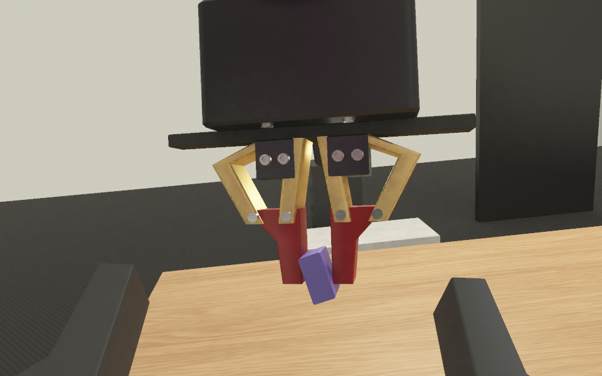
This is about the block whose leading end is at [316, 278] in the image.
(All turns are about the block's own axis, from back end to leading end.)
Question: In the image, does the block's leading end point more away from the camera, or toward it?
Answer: toward

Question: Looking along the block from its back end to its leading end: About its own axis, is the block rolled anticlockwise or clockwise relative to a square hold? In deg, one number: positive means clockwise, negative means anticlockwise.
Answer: 17

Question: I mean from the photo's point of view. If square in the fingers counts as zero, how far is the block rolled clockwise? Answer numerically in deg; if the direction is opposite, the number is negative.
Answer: -17

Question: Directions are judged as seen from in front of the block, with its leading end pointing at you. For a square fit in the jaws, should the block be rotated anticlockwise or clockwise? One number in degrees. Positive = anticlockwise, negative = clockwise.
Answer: -17

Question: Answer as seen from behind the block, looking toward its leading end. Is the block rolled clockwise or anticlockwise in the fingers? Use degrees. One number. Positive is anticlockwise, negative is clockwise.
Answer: -17
